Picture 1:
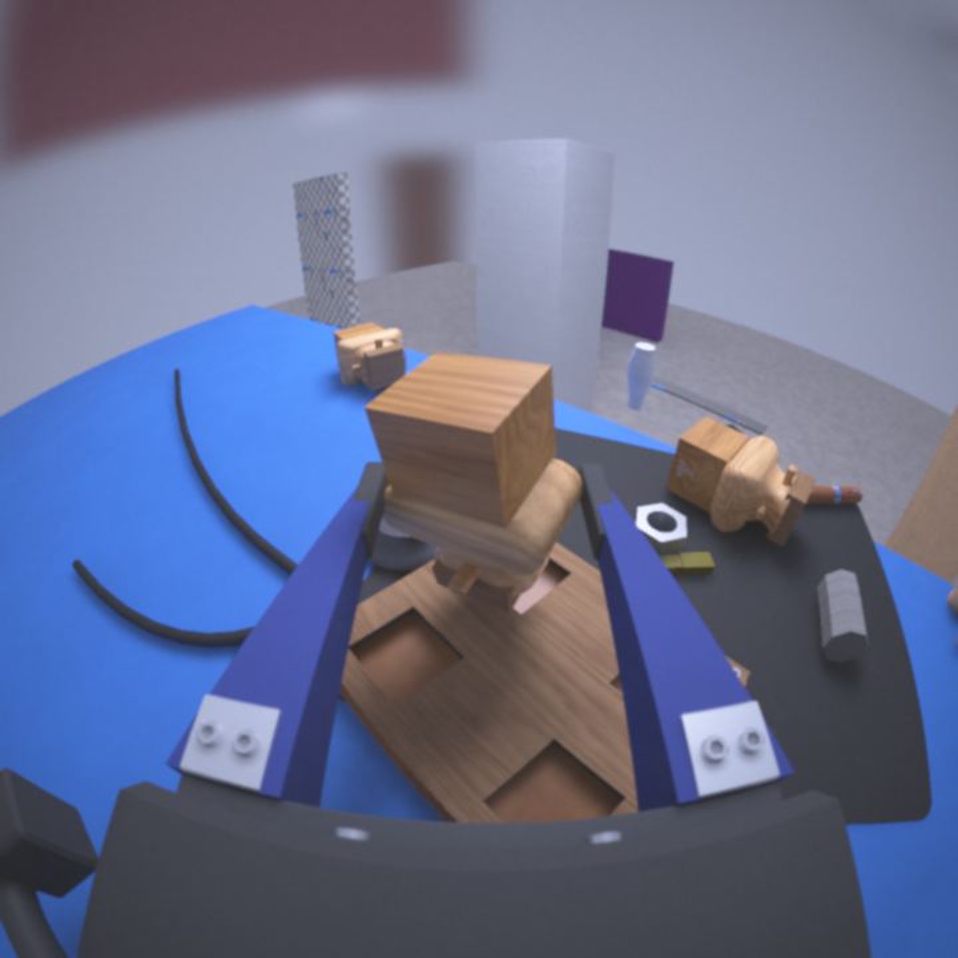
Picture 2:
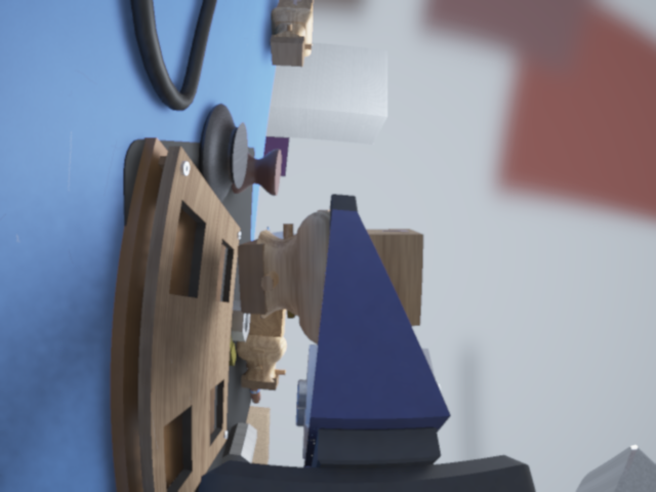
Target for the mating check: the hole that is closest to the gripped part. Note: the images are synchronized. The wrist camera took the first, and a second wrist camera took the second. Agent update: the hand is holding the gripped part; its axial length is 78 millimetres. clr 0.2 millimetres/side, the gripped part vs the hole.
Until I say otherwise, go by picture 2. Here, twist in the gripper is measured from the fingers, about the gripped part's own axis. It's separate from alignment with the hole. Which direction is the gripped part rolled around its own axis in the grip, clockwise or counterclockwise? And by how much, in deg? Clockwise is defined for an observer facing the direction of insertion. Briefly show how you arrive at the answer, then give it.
Across its tip, its midline runs from [247, 242] to [250, 302]
Square in the fingers, that would run from [242, 248] to [253, 295]
So it's rolled about 29° clockwise
Answer: Clockwise, 29°

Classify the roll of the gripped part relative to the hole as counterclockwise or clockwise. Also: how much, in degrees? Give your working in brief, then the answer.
Across its tip, its midline runs from [247, 242] to [250, 302]
Matched to the hole, that would run from [250, 243] to [247, 303]
So it's rolled about 18° counterclockwise
Answer: Counterclockwise, 18°

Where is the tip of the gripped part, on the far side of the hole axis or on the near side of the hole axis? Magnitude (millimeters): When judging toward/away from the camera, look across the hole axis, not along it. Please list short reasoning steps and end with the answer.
Picture 2: tip at [248, 273], hole at [225, 272]
Picture 1: tip at [493, 570], hole at [520, 572]
Let g be the gap along the axis, d the offset away from picture 2's camera, and s the offset downward in picture 2
s ≈ -0.8 mm
In picture 2 it looks 10.9 mm out along the axis: 0.97 g + 0.23 d = 10.9
In picture 1 it looks -10.4 mm across the axis (right is positive): 0.56 d + 0.83 s = -10.4
Solving: g = 15.4 mm, d = -17.4 mm
Answer: Near side, 17.4 mm

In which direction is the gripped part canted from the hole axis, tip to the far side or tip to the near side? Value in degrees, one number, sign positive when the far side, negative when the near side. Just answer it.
8

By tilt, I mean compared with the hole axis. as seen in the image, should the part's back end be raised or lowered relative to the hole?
it should be lowered.

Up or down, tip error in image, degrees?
Down 4°
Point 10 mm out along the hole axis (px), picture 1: [522, 556]
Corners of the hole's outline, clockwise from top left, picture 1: [468, 570], [519, 536], [571, 573], [521, 614]
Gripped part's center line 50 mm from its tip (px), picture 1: [474, 466]
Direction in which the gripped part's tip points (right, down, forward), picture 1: [0.14, 0.77, 0.62]
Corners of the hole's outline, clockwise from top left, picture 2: [222, 237], [234, 249], [229, 303], [215, 301]
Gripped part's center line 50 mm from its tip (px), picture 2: [354, 273]
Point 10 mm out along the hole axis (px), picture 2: [244, 274]
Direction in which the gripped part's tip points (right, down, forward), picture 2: [-1.00, 0.00, 0.07]
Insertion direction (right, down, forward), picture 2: [-1.00, -0.07, -0.05]
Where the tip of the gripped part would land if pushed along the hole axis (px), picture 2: [217, 270]
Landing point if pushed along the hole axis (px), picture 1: [492, 595]
